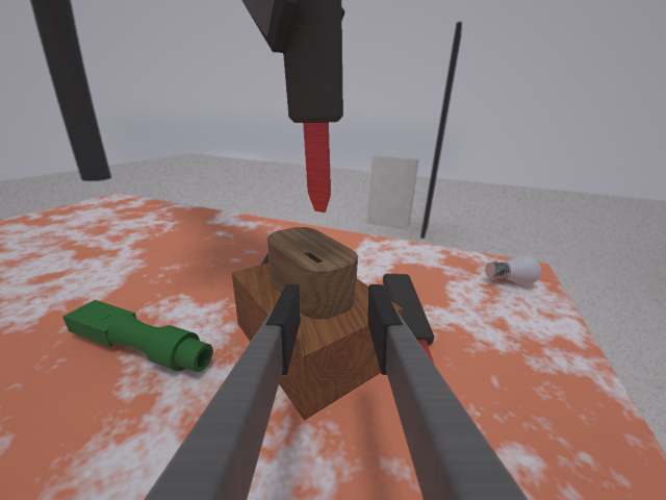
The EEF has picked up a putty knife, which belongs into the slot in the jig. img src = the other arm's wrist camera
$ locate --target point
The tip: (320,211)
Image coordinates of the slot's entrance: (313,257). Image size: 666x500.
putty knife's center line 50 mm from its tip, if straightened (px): (322,79)
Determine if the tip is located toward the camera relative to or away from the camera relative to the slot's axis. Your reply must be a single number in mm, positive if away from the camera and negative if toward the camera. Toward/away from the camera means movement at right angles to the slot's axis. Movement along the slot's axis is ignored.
-3
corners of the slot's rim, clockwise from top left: (304,253), (309,251), (323,261), (317,262)
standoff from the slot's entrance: 24 mm
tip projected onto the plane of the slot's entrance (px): (319,260)
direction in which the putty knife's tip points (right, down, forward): [0.03, 0.91, 0.42]
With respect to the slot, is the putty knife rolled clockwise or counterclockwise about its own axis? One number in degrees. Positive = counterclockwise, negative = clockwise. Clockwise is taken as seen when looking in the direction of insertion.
20
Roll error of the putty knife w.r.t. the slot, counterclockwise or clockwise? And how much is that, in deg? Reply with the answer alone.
counterclockwise, 20°
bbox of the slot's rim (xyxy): [304, 251, 323, 262]
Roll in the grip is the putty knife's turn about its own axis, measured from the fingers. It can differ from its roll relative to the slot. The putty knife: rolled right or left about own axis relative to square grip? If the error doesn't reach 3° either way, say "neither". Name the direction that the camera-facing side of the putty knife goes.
right
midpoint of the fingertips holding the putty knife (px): (309,32)
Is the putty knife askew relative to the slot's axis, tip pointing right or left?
right
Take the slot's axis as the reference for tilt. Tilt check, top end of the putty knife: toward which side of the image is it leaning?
Left
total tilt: 4°
